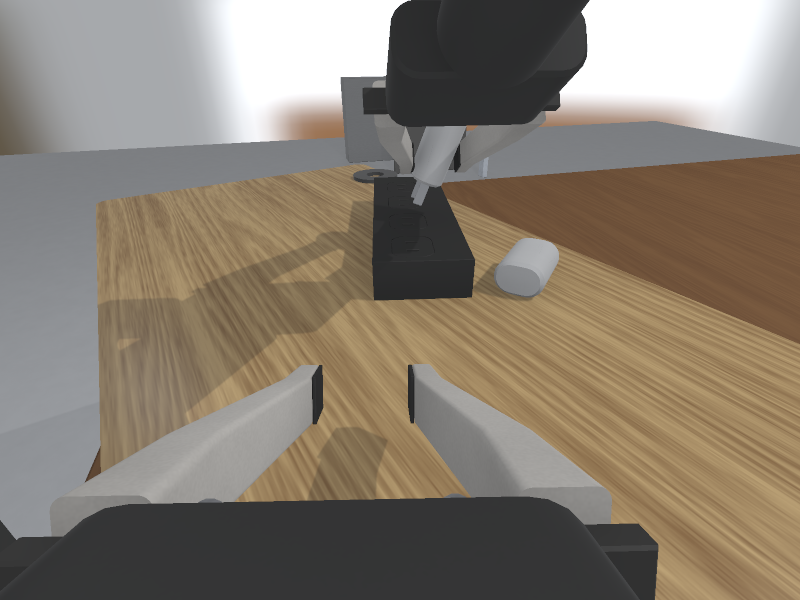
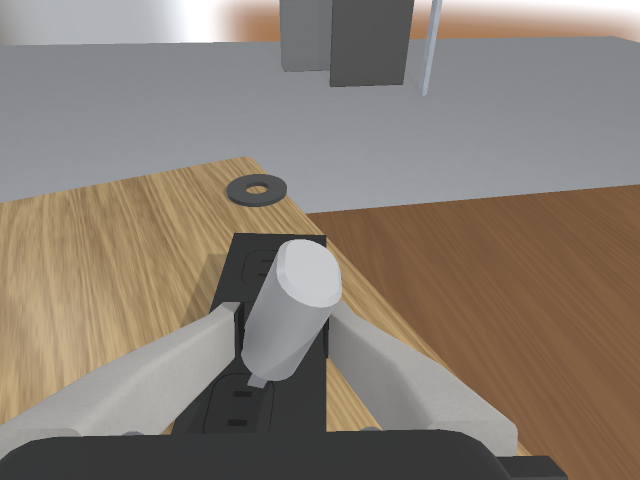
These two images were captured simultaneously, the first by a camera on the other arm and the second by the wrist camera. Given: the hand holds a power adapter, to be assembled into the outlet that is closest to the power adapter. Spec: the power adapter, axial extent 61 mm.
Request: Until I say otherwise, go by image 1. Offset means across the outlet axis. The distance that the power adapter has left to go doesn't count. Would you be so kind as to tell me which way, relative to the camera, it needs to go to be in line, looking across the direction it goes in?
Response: Toward the camera
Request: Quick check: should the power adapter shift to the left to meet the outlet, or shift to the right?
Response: It should shift to the left.
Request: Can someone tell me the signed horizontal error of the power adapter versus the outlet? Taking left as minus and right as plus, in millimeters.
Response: +5.7 mm
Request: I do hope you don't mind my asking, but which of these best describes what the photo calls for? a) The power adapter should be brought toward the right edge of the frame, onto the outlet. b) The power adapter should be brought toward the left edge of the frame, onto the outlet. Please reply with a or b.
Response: b
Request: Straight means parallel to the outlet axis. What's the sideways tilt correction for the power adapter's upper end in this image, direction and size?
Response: Left, 21°
